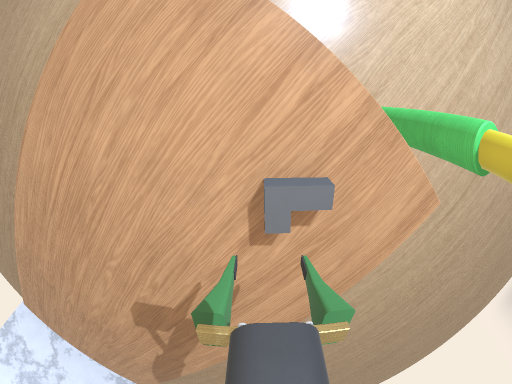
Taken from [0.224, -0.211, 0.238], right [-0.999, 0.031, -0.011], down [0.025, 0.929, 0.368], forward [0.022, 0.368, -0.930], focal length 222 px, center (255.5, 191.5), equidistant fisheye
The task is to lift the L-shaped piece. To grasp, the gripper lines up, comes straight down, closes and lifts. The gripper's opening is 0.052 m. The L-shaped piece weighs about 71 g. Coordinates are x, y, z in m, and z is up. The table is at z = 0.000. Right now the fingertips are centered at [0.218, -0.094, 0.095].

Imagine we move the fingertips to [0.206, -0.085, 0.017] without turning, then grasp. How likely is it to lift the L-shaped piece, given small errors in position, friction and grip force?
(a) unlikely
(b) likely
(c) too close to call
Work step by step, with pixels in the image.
Open fingertips: [255, 222] and [300, 222]
Their height above the table: 0.017 m
Way in: clear.
The fingers overlap it by 0.011 m from their tips.
Width at the pads: 0.028 m
Once gripped, the pads press on it head-on.
Weight: about 71 g
Center of mass: [292, 200], 0.031 m horizontally from the middle of where it's gripped
The pads can hold that.
Answer: b
